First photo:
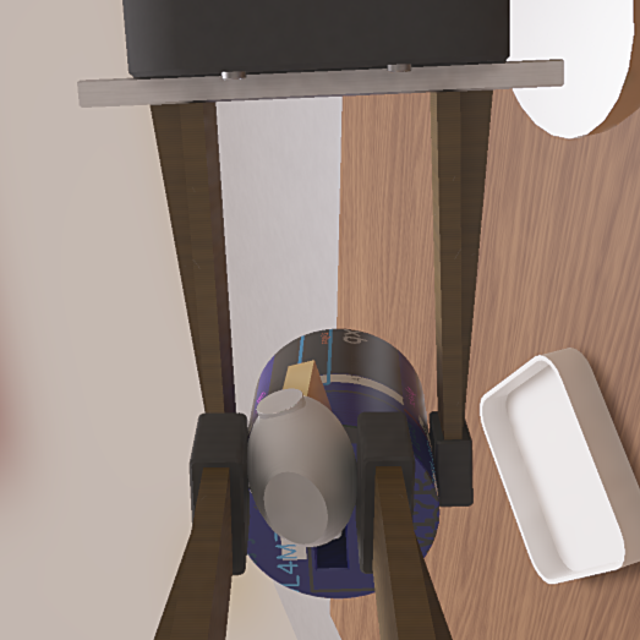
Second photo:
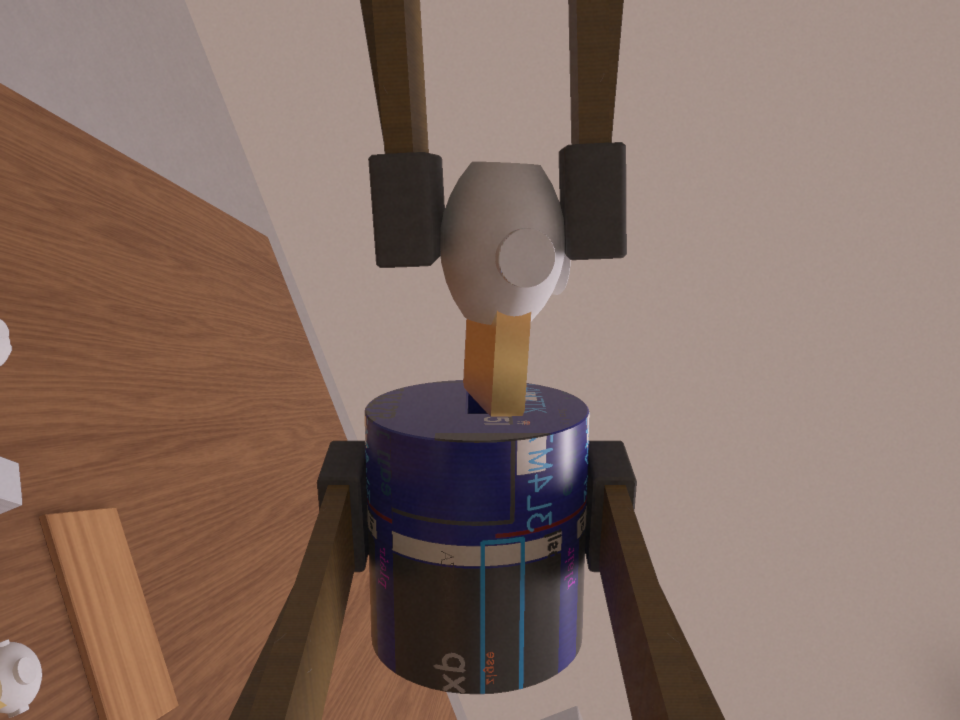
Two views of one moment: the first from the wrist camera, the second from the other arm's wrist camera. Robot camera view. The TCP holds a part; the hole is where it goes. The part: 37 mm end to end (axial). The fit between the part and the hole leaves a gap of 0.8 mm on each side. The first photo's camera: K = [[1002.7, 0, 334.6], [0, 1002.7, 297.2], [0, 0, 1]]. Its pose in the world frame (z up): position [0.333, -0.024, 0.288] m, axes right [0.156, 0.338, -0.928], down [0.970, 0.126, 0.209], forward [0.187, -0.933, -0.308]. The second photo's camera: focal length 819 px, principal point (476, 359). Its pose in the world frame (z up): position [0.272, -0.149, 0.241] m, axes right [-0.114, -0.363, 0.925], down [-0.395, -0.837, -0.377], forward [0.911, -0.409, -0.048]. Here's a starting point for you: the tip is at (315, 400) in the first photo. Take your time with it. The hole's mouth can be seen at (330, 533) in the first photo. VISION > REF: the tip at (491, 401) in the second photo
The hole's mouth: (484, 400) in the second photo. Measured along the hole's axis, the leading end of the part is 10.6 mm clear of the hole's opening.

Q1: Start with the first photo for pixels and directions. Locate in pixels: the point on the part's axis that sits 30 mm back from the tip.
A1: (300, 483)
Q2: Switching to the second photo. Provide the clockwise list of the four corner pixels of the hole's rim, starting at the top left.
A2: (468, 388), (499, 388), (501, 413), (467, 413)
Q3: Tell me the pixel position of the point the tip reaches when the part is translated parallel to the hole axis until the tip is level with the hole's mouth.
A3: (491, 463)
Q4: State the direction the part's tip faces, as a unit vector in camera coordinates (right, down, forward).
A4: [-0.05, 0.98, 0.21]
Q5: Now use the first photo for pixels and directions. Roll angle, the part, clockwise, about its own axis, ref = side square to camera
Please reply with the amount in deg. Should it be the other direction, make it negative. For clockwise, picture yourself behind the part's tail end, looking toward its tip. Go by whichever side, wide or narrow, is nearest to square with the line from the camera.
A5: -27
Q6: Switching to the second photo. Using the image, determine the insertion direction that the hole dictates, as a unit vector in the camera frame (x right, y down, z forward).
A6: [0.00, 0.98, 0.22]
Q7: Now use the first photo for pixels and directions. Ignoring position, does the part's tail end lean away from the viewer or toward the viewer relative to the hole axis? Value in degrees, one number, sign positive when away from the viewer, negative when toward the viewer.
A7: 1
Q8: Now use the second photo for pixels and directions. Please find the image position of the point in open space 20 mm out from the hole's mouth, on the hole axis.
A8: (484, 306)
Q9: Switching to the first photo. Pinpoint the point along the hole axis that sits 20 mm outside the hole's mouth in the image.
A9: (328, 590)
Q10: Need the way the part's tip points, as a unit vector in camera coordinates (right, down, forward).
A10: [0.07, -0.38, 0.92]
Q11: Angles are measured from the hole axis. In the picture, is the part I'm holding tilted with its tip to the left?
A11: No
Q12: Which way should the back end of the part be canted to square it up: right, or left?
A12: It should be canted right.
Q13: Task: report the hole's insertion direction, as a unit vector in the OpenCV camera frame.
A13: [0.02, -0.38, 0.93]
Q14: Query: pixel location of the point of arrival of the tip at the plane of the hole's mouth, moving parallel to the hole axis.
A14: (317, 376)
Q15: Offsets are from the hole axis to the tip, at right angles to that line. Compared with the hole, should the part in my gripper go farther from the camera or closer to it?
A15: It should go farther from the camera.
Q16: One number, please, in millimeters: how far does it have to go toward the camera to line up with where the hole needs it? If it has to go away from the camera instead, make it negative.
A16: -39 mm
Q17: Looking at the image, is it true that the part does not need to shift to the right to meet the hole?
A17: No
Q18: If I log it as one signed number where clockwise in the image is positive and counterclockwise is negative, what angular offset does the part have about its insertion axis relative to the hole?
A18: -14°
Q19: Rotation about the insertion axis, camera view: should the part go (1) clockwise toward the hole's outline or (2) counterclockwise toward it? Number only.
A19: 1
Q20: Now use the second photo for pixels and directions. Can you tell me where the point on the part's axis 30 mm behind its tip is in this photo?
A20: (502, 213)
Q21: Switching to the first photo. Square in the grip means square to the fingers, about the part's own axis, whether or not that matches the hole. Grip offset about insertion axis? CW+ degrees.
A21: -18°
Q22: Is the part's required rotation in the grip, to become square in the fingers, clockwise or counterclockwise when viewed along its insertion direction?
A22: Clockwise
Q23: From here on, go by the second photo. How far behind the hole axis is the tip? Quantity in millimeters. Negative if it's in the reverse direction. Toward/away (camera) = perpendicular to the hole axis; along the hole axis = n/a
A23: -39
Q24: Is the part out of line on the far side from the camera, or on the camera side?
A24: On the camera side, 39 mm.
